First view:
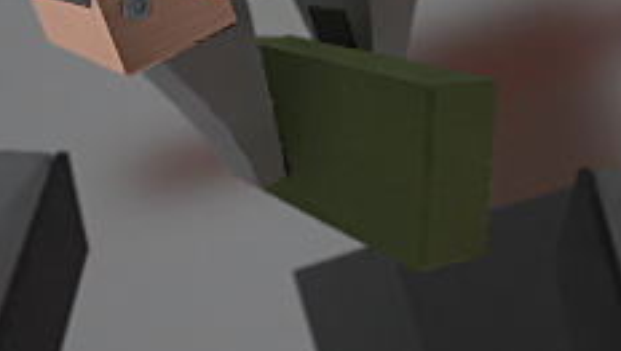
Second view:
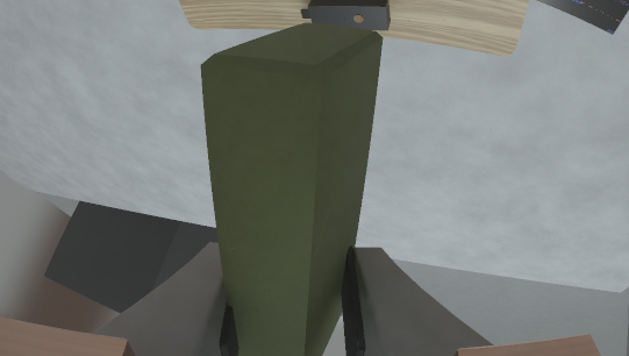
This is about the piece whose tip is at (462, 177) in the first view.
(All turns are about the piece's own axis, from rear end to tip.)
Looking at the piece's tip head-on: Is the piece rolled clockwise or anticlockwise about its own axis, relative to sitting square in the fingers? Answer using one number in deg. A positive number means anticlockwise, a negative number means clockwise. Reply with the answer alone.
-22.2
